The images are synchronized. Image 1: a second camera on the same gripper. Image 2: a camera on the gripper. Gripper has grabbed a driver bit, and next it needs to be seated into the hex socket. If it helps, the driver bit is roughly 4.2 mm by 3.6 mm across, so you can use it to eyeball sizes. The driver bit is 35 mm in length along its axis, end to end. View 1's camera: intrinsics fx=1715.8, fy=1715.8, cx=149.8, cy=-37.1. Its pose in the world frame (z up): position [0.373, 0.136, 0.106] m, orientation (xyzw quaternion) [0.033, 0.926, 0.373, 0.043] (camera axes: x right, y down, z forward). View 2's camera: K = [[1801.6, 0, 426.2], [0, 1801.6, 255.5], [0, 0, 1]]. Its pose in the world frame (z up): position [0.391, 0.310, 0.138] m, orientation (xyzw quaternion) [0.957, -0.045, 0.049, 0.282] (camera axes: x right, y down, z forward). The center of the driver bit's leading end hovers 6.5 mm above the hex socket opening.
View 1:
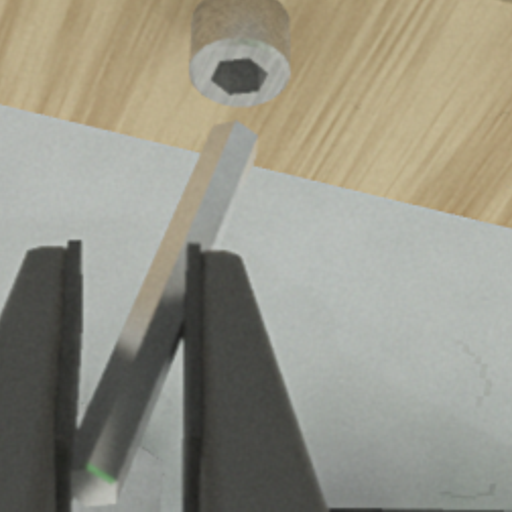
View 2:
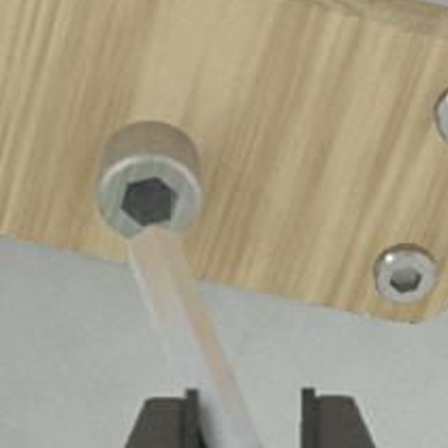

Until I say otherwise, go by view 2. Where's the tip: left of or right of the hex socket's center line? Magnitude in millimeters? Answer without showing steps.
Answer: 0 mm

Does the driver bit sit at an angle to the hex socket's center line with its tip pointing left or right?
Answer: left

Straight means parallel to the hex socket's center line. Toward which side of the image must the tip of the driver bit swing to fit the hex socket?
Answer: Right

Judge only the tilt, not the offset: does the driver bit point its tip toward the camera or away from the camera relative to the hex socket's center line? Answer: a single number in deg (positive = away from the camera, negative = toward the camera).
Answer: -9

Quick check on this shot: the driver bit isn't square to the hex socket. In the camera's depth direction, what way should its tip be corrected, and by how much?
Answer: Away from the camera, 9°

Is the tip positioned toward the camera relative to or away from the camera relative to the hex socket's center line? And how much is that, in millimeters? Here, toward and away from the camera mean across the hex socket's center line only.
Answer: 0 mm

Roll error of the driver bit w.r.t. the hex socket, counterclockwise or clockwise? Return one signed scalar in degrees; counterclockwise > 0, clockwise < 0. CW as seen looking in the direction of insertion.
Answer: 17
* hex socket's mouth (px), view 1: (239, 76)
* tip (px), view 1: (235, 138)
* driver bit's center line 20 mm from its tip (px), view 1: (158, 319)
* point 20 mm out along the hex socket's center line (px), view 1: (234, 282)
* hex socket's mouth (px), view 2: (149, 201)
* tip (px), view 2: (150, 244)
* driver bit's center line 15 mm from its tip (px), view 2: (204, 379)
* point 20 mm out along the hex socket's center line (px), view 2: (146, 347)
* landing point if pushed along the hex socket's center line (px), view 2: (151, 201)
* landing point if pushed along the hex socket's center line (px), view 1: (237, 76)
